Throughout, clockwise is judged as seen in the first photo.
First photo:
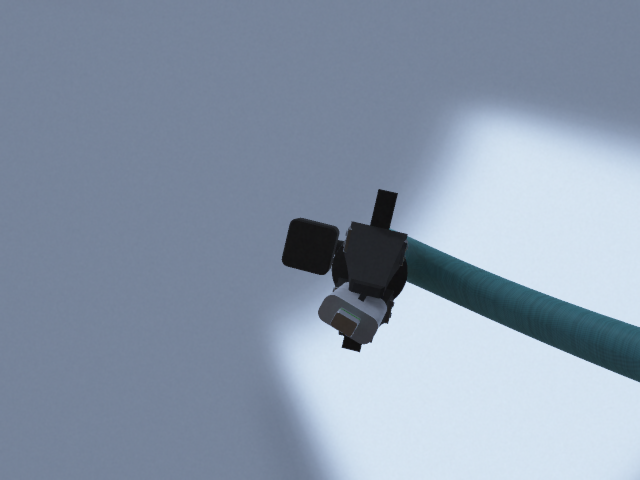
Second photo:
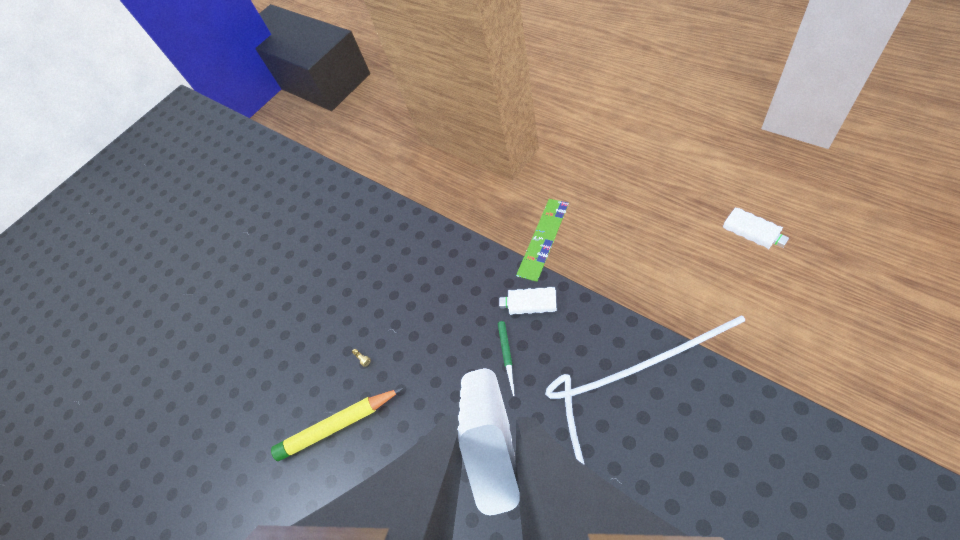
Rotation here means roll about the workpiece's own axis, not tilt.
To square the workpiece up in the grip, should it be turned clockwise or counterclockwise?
counterclockwise
